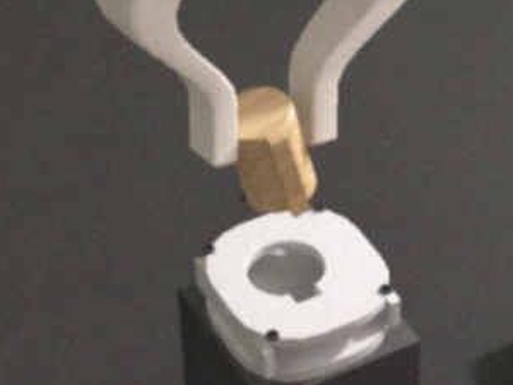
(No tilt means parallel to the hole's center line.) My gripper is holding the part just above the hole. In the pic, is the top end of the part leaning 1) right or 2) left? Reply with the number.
2
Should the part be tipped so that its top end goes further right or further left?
right
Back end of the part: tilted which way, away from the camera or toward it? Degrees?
Toward the camera, 6°
